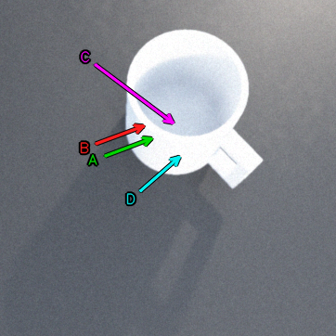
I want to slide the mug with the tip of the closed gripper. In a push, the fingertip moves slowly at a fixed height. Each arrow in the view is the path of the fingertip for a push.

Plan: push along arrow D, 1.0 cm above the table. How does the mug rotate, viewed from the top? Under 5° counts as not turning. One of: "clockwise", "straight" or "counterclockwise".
counterclockwise
